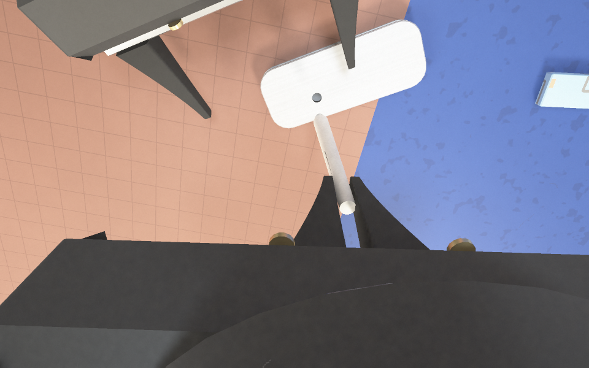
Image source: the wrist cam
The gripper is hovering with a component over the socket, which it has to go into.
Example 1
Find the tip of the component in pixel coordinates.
(319, 117)
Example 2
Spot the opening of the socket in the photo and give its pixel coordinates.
(316, 97)
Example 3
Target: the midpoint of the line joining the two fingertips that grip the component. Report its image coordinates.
(340, 182)
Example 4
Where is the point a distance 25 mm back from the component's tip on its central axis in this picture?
(326, 140)
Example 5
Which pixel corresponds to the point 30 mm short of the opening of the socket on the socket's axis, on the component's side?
(319, 116)
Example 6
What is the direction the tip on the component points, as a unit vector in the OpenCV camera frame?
[-0.06, -0.53, 0.85]
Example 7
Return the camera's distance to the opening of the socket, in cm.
17.9 cm
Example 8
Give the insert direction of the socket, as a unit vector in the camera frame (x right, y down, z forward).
[0.02, -0.48, 0.88]
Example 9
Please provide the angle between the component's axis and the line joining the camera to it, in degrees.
22
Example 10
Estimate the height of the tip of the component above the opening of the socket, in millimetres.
13.5
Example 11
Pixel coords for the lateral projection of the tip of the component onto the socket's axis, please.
(317, 105)
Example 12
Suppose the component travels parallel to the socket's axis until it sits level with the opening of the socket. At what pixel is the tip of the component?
(318, 109)
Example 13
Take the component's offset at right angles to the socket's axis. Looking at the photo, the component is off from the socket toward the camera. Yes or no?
No
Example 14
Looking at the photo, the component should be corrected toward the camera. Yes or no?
Yes
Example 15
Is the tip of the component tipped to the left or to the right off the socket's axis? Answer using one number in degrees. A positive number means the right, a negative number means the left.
-4
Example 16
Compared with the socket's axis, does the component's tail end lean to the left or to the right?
Right
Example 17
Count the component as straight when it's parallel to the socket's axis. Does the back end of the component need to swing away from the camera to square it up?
No
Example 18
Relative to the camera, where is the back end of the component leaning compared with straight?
Away from the camera
